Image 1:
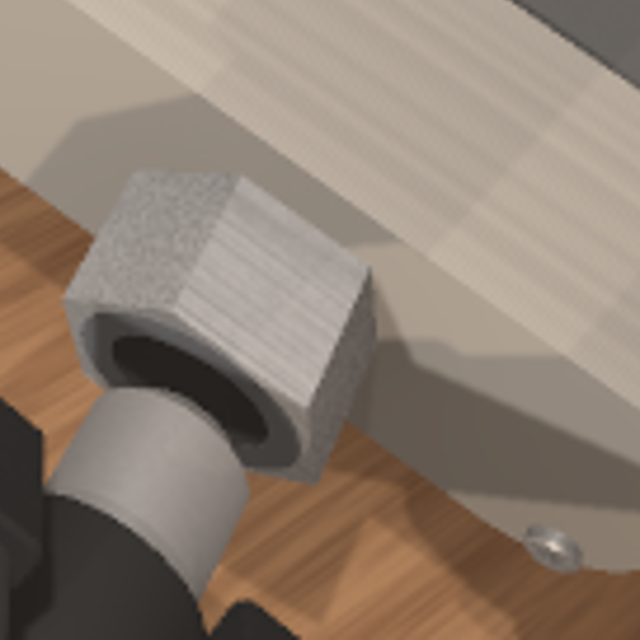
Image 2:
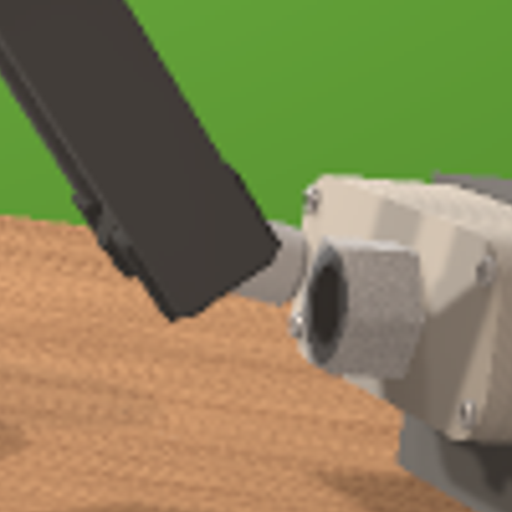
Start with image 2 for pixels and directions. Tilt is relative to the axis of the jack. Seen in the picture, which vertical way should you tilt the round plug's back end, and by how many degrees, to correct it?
Down, 11°

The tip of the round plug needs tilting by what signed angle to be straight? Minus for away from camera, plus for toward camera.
-3°

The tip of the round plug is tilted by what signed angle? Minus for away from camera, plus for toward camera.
+3°

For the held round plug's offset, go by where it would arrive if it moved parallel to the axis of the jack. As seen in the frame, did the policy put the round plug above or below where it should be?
Above
